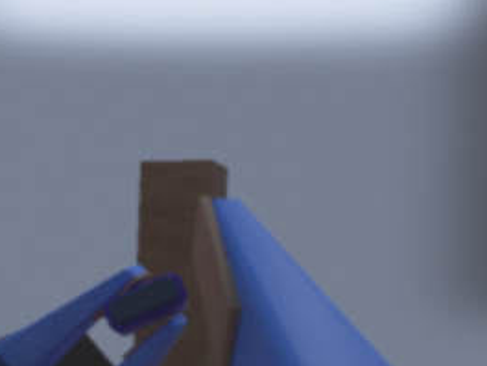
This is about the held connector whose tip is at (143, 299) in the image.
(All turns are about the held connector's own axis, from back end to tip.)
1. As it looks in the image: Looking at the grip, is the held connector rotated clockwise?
yes

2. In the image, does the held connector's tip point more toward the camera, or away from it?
toward

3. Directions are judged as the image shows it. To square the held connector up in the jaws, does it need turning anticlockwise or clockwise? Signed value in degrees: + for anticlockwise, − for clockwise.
15

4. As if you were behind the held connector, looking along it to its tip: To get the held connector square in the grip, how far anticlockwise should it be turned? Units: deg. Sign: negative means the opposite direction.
-15

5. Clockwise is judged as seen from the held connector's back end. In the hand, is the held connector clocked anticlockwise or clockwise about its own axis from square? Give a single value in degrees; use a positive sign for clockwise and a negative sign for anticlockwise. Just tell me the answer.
-15
